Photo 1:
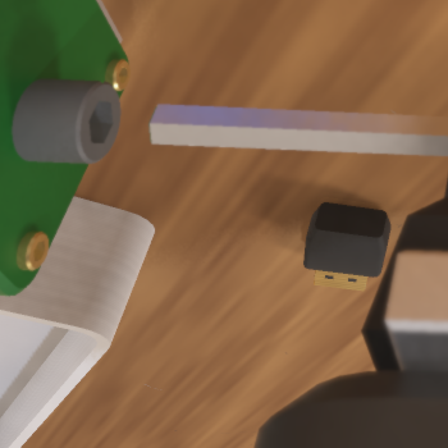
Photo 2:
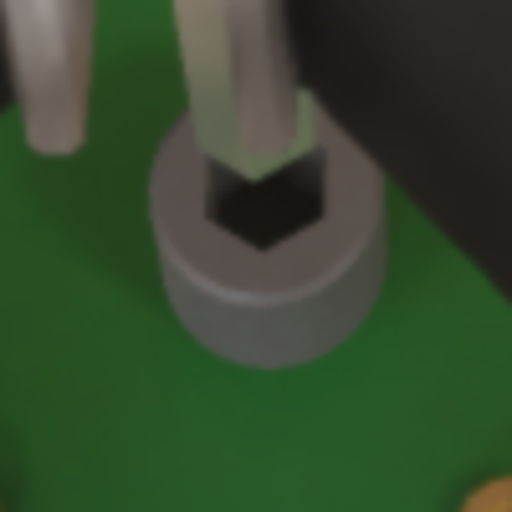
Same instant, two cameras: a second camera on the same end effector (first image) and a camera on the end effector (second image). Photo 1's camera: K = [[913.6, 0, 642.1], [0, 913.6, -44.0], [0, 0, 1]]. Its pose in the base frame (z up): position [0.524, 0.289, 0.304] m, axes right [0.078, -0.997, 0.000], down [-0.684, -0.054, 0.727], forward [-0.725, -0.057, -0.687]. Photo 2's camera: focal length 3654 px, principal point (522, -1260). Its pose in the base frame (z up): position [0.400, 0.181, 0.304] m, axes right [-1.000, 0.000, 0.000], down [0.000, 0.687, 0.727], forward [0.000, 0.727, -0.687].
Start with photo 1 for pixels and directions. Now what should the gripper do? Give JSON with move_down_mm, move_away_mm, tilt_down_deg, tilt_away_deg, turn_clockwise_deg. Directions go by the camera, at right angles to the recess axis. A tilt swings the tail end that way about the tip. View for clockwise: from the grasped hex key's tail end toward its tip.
{"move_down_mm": 0.0, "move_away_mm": 0.0, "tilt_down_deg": 0, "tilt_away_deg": 0, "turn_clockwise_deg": 0}
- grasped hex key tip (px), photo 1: (157, 124)
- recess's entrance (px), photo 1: (101, 122)
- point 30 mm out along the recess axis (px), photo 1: (324, 131)
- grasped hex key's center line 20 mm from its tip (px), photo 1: (305, 130)
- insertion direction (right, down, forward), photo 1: [-1.00, -0.05, -0.06]
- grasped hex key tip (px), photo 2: (257, 117)
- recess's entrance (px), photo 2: (266, 183)
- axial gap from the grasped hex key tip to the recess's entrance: 7.4 mm
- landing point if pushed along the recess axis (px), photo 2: (265, 182)
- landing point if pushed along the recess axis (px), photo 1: (101, 121)
